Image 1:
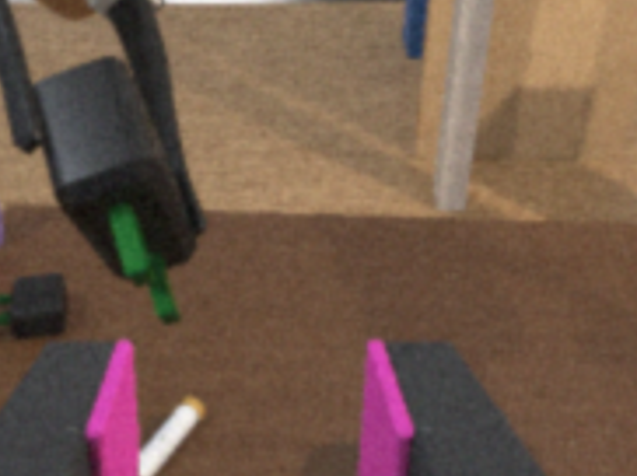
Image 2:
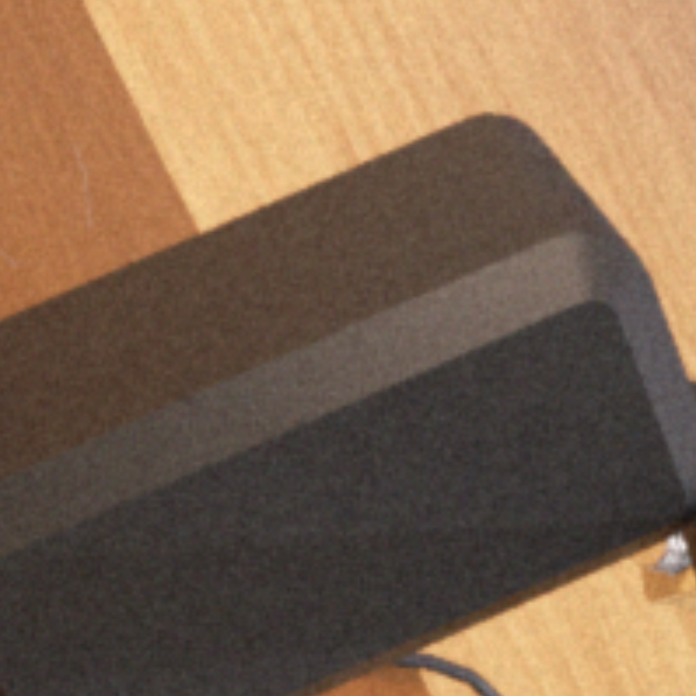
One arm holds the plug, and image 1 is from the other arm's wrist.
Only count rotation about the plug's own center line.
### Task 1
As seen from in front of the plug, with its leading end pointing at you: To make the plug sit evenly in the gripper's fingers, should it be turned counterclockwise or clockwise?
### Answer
counterclockwise
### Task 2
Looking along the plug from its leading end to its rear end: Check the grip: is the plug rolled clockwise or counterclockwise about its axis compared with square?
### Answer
clockwise
